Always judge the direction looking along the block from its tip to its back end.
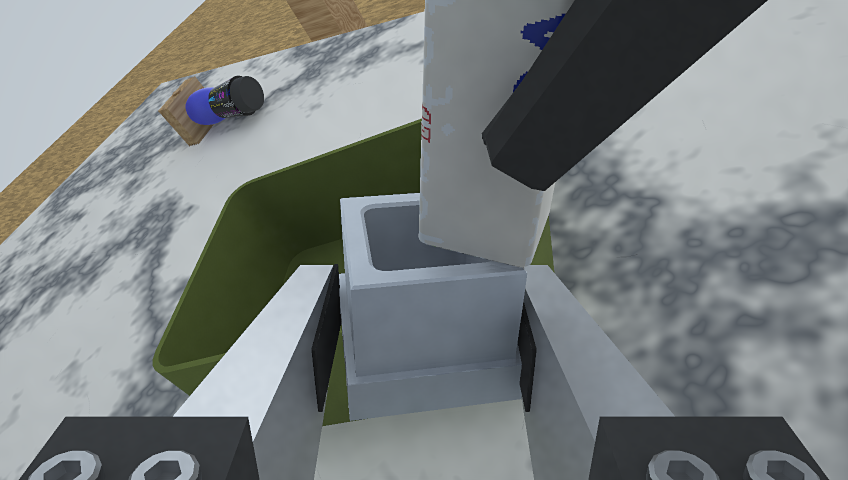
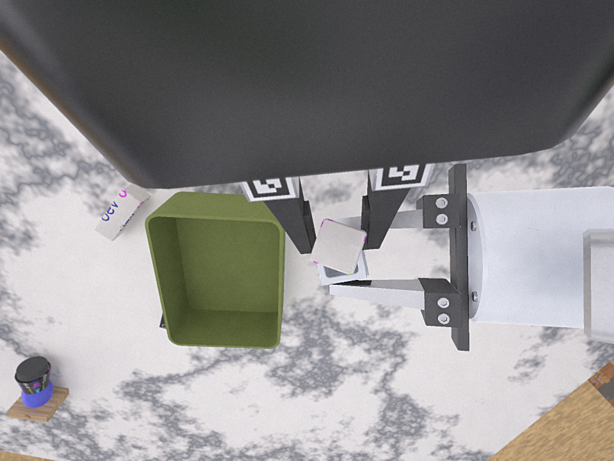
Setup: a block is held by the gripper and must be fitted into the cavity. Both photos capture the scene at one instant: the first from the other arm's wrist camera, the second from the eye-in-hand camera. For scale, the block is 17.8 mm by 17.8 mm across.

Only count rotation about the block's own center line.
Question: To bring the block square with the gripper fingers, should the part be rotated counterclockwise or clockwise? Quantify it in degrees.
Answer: Clockwise, 23.2 degrees
